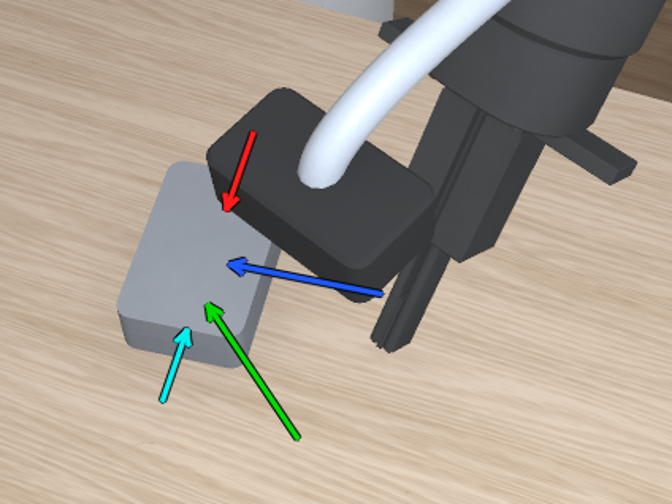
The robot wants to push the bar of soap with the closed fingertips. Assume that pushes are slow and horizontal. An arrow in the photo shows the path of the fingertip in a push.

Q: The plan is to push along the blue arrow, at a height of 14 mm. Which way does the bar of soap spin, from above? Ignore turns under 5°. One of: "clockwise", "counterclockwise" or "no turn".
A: no turn

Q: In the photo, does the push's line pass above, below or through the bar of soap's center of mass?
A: Through it

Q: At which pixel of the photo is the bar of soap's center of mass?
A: (206, 262)
